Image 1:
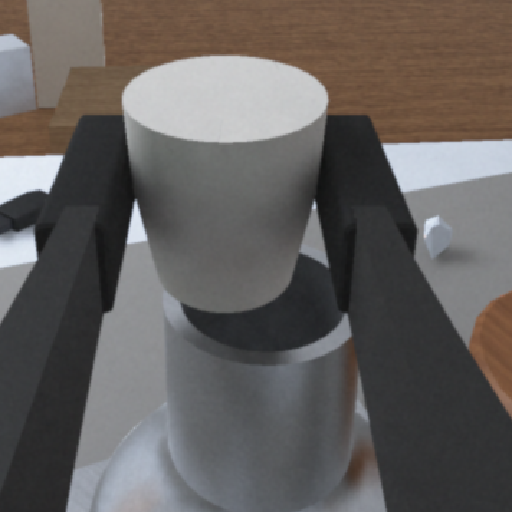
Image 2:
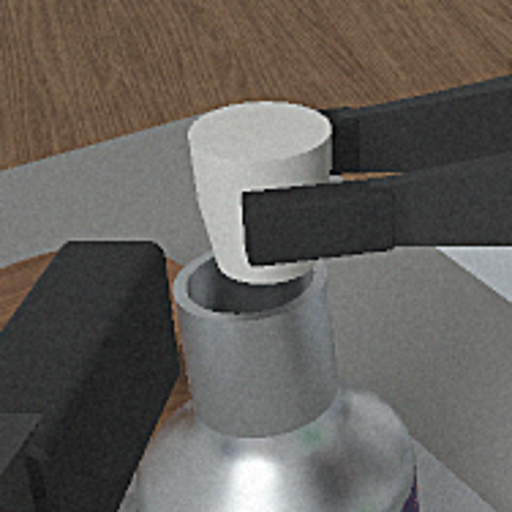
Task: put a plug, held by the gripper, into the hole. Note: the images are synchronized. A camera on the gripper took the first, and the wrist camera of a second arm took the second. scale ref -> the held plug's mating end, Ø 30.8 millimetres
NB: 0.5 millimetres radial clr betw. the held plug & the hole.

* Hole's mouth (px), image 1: x=262, y=293
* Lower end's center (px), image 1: x=224, y=265
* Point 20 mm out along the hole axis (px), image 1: x=264, y=201
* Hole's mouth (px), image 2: x=250, y=278
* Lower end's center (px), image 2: x=268, y=257
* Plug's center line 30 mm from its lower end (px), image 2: x=261, y=146
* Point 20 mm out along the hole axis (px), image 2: x=240, y=209
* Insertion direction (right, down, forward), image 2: [0.01, 0.88, 0.48]
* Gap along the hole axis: 9.5 mm
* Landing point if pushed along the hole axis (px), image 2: x=272, y=290
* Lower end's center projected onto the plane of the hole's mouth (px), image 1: x=225, y=308
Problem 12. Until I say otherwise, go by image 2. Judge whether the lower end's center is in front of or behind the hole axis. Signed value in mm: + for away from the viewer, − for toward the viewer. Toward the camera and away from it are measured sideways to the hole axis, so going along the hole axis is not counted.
-6.9
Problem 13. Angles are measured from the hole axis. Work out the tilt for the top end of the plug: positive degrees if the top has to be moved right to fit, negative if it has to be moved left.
-3°
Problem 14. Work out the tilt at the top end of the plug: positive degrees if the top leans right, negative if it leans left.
+3°
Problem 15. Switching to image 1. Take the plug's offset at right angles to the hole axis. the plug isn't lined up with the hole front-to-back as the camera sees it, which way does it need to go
back, away from the camera
